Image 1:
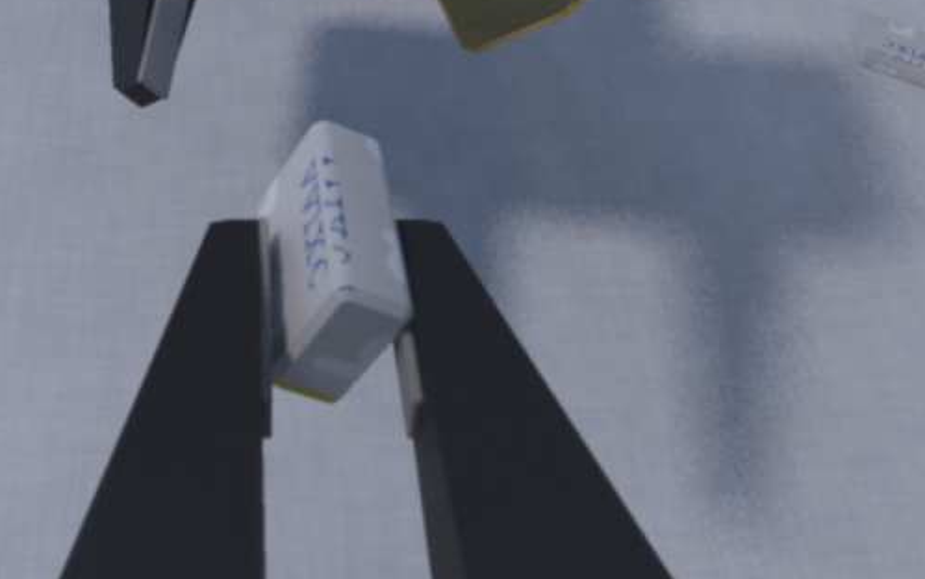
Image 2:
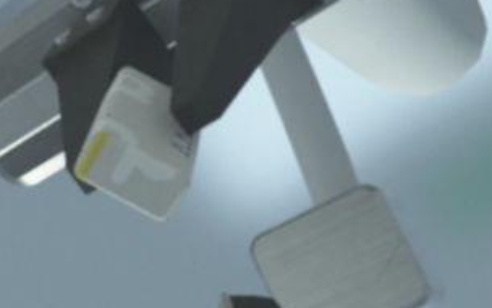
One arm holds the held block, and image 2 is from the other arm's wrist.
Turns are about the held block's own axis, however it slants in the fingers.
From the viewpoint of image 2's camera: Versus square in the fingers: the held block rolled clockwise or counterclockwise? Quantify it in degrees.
Counterclockwise, 27 degrees

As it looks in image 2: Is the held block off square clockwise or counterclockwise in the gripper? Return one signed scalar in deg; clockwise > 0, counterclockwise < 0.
-27

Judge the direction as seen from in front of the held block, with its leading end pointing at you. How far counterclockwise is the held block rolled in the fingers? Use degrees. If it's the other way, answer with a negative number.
27
